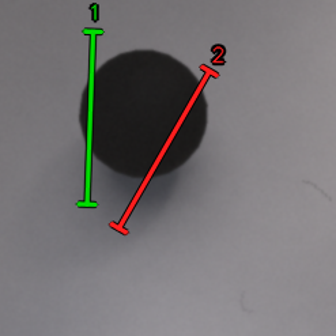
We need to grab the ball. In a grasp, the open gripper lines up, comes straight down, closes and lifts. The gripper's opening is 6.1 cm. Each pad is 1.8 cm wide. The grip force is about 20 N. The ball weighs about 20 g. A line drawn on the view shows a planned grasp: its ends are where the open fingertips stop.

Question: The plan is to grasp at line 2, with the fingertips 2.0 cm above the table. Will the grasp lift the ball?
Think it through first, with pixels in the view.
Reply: Open fingertips: (118, 228) and (209, 71)
Way in: clear.
The fingers overlap it by 1.9 cm from their tips.
Width at the pads: 3.8 cm
Once gripped, the pads press on it about 10° from head-on.
Weight: about 20 g
Center of mass: (143, 113), 1.1 cm horizontally from the middle of where it's gripped
The pads can hold that.
Answer: Yes.
